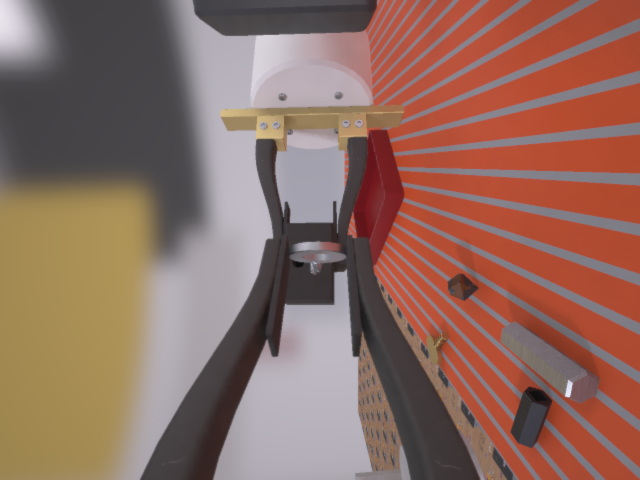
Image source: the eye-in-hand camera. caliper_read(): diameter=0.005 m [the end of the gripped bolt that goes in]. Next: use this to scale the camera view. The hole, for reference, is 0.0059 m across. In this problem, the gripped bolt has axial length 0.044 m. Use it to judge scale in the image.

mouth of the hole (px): (298, 261)
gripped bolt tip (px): (315, 269)
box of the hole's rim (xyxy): [292, 256, 304, 267]
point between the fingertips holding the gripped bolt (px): (317, 246)
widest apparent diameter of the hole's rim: 12 px
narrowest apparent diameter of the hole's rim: 11 px
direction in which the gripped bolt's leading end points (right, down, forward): [-0.04, 0.27, 0.96]
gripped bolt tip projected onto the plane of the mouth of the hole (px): (316, 273)
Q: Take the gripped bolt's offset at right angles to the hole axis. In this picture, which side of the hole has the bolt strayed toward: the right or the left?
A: It has strayed toward the right.
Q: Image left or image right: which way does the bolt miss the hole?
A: Image right
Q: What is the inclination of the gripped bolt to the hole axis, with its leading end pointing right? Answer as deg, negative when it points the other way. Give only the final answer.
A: -4
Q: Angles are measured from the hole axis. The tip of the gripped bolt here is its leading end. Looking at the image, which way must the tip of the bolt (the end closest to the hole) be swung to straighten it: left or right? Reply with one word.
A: right
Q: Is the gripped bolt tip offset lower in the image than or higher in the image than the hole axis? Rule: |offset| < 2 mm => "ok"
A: lower
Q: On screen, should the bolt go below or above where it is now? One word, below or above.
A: above
